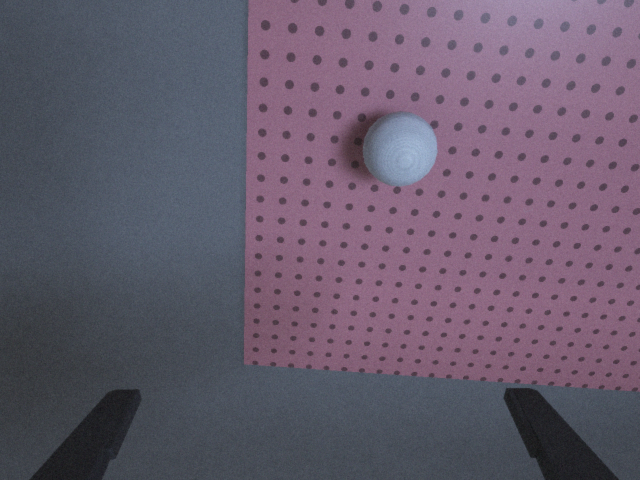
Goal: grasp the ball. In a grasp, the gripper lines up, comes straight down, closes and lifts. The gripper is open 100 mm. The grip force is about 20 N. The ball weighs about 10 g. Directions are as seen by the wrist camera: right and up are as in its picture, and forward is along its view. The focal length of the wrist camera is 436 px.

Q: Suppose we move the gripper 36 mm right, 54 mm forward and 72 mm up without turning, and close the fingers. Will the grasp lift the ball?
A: No

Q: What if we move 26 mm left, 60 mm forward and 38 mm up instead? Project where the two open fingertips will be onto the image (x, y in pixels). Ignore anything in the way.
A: [138, 251] and [380, 250]

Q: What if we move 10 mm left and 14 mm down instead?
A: [106, 443] and [469, 441]

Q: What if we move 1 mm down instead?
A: [141, 395] and [504, 394]

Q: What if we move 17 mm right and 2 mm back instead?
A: [201, 395] and [569, 394]

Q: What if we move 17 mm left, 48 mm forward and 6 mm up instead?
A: [148, 335] and [408, 334]

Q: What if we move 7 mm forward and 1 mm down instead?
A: [151, 387] and [493, 386]

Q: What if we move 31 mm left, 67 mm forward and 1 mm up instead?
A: [131, 336] and [365, 335]

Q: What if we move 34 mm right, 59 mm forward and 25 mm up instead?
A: [283, 283] and [527, 282]
